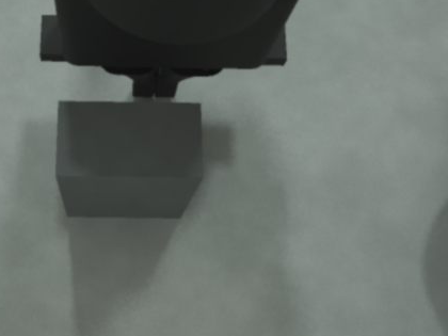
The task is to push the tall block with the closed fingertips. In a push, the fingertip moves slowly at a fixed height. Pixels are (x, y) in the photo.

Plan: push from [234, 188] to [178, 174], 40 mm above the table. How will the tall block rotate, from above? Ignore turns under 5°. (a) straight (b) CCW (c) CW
a
